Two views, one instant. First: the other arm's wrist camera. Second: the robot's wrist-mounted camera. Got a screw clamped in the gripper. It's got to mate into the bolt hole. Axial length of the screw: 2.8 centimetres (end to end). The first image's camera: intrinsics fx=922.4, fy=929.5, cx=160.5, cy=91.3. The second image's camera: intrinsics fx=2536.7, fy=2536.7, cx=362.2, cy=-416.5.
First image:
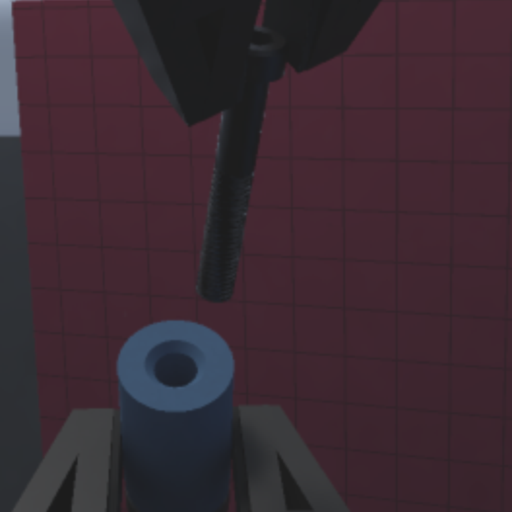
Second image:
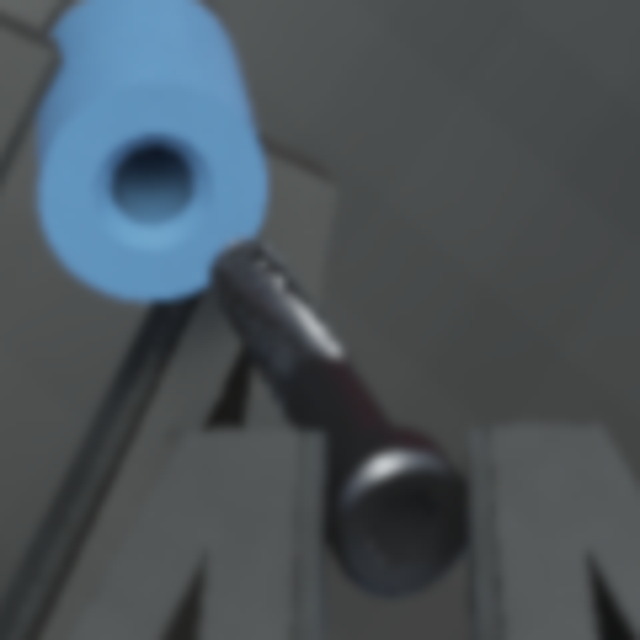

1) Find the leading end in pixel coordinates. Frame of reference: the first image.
[214, 291]

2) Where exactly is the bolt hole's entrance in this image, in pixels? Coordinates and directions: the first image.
[175, 363]

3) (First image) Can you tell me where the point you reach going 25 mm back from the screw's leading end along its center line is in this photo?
[249, 72]

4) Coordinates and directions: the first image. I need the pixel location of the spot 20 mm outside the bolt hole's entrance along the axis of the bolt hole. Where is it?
[173, 217]

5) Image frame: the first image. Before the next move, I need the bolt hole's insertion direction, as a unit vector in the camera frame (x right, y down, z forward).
[0.02, 0.85, 0.53]

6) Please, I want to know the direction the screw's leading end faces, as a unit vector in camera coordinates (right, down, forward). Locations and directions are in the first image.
[-0.10, 0.88, 0.46]

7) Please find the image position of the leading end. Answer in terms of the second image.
[244, 272]

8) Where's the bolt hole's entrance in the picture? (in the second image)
[153, 191]

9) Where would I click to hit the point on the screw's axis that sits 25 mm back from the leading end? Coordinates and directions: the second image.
[381, 490]

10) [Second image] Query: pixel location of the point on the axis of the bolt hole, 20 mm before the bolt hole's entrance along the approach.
[177, 344]

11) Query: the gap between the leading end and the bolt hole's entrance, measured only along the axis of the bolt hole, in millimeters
9.4 mm

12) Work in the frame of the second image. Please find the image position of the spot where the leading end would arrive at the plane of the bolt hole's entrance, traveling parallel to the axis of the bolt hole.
[228, 205]

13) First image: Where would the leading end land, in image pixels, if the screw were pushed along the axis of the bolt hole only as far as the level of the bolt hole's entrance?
[213, 355]

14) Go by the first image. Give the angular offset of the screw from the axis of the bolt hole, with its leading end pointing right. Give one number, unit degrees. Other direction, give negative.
-7

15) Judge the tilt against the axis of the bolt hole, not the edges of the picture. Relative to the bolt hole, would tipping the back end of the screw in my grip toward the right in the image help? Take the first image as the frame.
No

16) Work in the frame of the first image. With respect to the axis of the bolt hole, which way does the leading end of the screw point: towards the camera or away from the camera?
towards

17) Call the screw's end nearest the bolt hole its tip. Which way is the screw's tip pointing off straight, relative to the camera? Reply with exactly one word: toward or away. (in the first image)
toward

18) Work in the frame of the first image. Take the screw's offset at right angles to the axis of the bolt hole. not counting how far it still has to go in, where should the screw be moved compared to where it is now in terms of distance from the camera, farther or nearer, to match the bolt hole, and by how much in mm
nearer, 1.2 mm

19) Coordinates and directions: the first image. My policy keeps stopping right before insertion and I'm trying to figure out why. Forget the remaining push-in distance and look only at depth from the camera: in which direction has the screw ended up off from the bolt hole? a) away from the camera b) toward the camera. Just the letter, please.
a
